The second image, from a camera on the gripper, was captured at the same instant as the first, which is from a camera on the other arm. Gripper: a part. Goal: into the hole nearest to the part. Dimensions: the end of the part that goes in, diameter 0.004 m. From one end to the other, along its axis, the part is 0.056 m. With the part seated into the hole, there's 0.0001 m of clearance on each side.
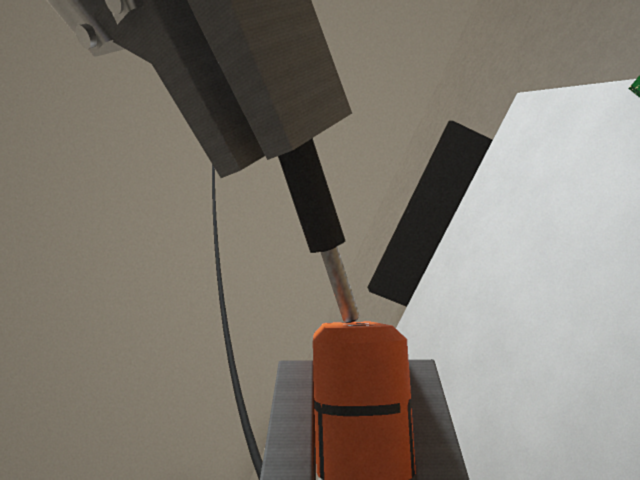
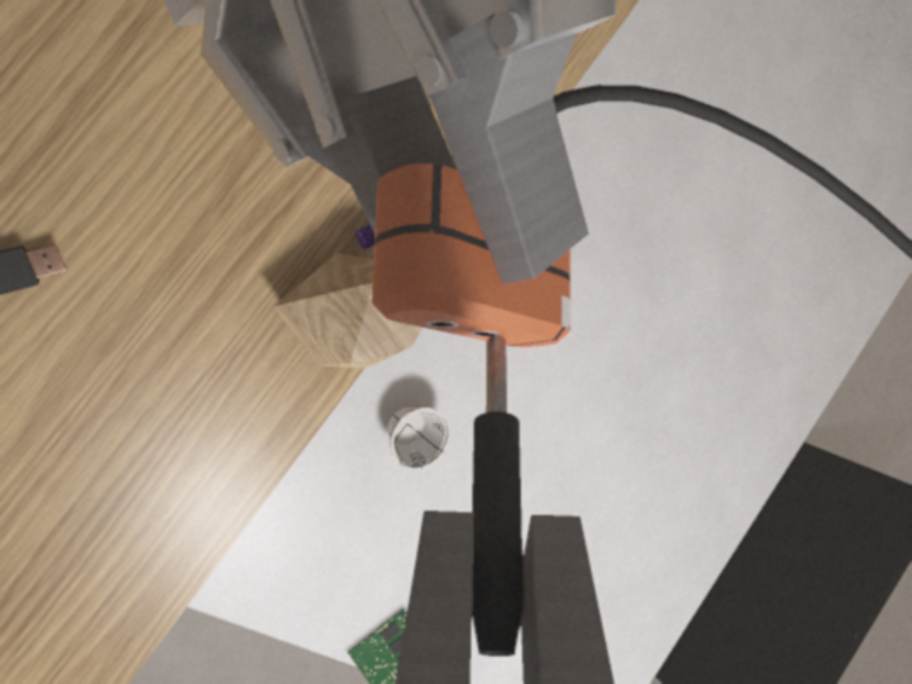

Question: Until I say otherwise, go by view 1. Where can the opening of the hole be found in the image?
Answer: (356, 323)
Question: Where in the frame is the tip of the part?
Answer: (352, 320)
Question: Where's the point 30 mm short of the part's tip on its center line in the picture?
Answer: (310, 194)
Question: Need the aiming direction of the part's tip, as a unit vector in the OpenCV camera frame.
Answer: [0.31, 0.94, 0.15]
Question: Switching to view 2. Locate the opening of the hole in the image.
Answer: (484, 333)
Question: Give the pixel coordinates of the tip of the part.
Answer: (496, 339)
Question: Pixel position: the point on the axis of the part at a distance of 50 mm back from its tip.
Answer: (496, 611)
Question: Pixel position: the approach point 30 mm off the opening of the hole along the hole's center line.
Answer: (481, 493)
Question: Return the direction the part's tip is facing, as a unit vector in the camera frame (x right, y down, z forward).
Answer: [0.04, -0.83, 0.56]
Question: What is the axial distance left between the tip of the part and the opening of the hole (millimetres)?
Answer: 0.7 mm
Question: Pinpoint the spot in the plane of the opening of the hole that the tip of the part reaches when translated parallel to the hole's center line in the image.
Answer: (496, 335)
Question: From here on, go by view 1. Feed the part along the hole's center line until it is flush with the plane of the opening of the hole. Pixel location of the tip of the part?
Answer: (352, 323)
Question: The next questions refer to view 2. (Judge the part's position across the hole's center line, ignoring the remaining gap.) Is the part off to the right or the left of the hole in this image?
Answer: The right
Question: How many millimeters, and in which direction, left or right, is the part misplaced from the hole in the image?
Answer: 2.3 mm, right
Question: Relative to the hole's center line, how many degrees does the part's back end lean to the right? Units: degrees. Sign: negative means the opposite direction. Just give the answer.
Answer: 1
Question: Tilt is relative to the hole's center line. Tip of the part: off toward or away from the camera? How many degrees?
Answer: Away, 24°
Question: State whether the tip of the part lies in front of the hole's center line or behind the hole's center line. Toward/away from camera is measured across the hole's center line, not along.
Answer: behind
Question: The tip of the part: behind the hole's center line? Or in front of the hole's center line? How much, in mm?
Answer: behind, 1.7 mm
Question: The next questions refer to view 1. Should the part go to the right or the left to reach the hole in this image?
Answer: The right
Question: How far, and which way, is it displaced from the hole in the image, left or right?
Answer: 0.8 mm left
